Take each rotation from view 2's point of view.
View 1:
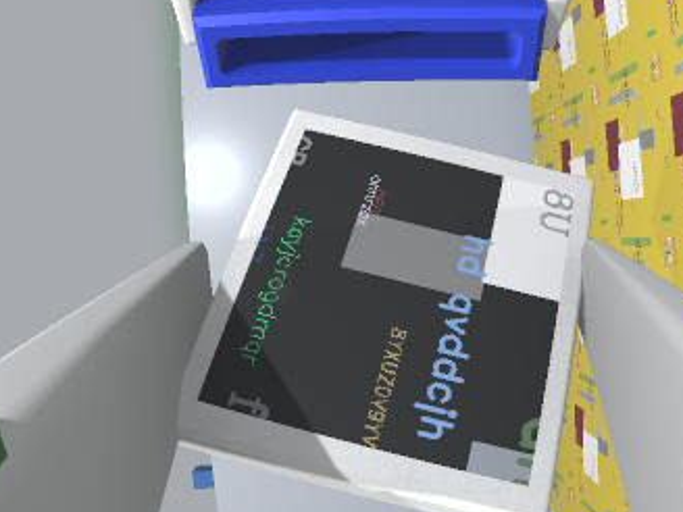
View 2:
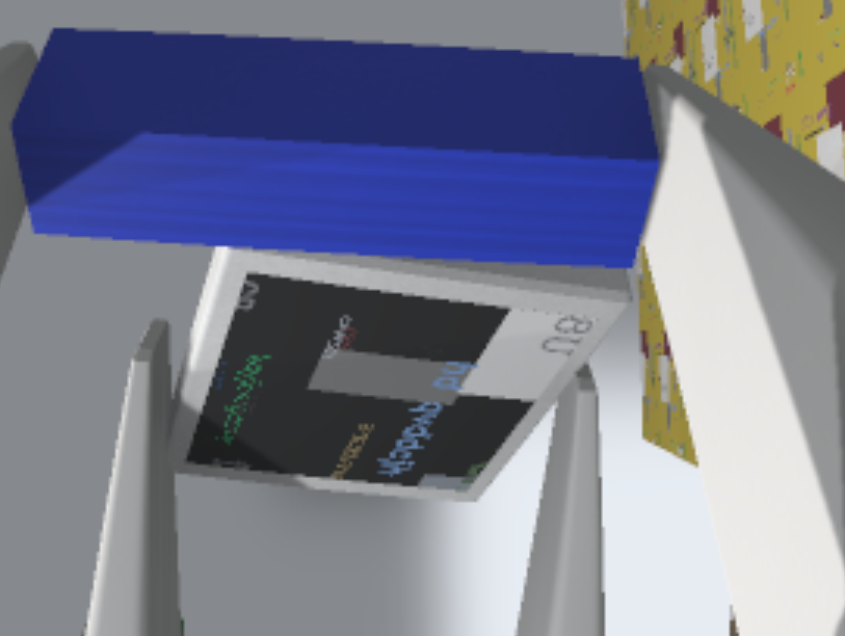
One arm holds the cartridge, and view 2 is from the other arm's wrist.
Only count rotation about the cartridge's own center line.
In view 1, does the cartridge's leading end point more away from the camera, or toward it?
away
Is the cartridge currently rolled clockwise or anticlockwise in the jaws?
anticlockwise
